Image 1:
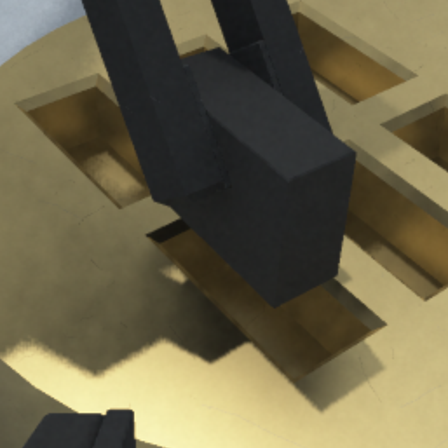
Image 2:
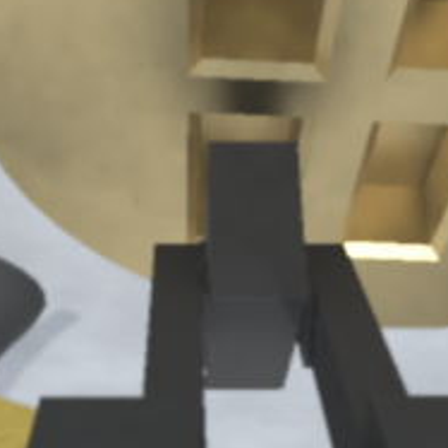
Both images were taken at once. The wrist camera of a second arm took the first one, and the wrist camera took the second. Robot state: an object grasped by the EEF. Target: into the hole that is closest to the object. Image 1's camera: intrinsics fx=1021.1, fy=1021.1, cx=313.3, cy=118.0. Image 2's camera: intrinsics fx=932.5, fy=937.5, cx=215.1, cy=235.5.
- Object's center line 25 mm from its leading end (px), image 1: (249, 123)
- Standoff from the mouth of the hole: 7 mm
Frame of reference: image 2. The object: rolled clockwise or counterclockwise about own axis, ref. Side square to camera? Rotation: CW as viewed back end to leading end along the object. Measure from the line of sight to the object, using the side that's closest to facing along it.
Clockwise
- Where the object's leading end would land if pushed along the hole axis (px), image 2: (246, 170)
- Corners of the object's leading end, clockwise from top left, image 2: (208, 139), (297, 140), (276, 253), (203, 253)
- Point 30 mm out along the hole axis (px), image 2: (241, 334)
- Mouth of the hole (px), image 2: (244, 190)
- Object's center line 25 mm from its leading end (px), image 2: (250, 330)
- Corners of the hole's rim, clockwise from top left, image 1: (159, 236), (233, 200), (372, 323), (294, 370)
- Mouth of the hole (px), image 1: (261, 277)
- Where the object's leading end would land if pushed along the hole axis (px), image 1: (240, 258)
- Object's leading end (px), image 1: (240, 231)
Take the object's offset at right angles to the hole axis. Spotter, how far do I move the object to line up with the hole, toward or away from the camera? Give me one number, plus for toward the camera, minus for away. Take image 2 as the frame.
-7 mm
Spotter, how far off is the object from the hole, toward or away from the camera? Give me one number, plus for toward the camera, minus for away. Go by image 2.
+7 mm
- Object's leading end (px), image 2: (246, 202)
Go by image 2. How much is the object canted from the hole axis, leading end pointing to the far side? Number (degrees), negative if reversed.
-1.3
